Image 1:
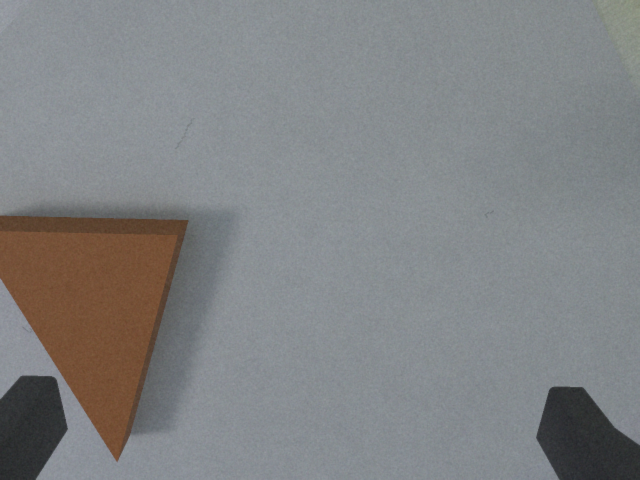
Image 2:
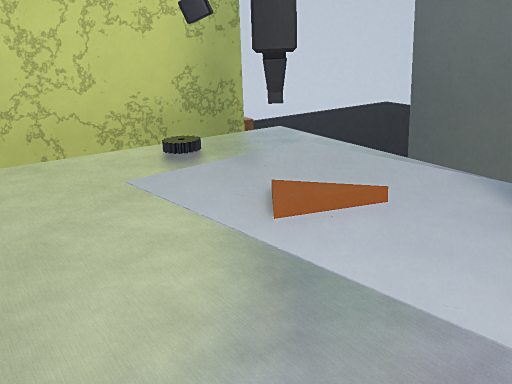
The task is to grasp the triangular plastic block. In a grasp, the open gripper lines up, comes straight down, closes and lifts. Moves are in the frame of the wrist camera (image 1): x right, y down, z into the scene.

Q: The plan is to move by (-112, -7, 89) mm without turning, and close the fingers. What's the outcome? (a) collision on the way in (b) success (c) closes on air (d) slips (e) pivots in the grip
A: a
